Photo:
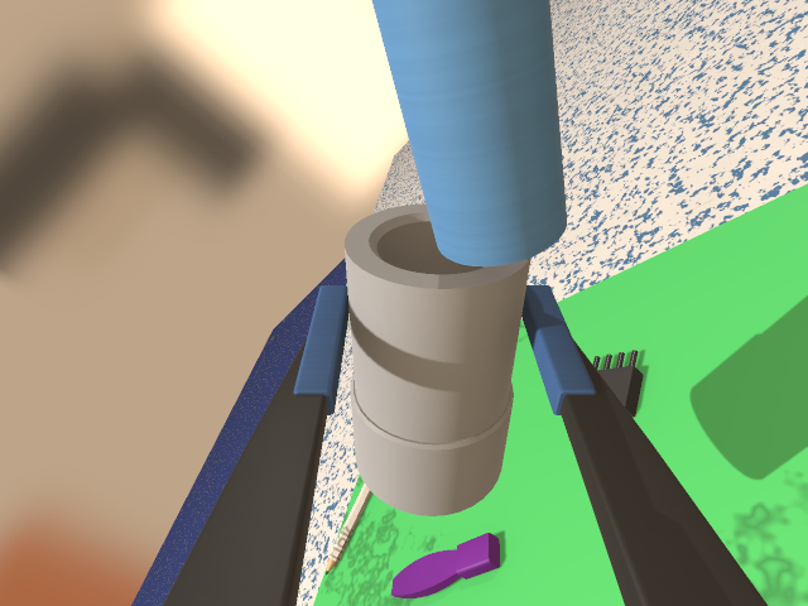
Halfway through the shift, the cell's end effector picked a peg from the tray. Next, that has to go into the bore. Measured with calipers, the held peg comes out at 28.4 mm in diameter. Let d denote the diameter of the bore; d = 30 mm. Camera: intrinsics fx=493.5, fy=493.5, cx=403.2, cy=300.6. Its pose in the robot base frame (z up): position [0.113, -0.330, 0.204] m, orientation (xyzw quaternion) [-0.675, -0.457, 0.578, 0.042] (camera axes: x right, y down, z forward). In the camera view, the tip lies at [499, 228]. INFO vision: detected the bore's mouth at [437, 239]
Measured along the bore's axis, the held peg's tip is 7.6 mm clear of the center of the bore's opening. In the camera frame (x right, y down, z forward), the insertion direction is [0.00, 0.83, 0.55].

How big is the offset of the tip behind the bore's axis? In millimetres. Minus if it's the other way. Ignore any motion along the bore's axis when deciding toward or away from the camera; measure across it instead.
-8
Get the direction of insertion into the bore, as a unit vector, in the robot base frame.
[0.02, -0.74, -0.67]
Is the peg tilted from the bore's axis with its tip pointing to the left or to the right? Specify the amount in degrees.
14.5° right
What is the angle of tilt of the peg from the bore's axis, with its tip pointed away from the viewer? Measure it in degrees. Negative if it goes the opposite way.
5.7
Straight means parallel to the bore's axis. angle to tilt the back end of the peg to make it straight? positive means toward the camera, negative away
-5.7°
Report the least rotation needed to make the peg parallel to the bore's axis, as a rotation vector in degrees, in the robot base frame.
[-15, -3, 3]
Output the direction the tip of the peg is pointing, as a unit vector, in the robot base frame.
[-0.06, -0.55, -0.83]
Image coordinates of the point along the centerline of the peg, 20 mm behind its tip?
[484, 141]
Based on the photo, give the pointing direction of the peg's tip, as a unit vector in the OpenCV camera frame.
[0.26, 0.77, 0.58]
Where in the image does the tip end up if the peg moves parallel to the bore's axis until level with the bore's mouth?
[495, 258]
